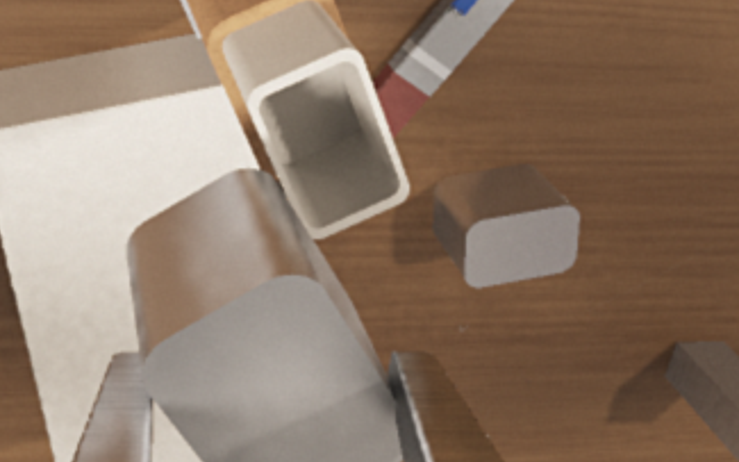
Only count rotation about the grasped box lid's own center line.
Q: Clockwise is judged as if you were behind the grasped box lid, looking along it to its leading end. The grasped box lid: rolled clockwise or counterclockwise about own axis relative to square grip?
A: counterclockwise
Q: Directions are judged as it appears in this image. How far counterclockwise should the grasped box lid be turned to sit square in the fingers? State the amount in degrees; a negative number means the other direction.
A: -29
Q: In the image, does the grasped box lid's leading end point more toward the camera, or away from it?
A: away
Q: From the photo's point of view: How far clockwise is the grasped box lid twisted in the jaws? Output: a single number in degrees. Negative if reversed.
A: -29
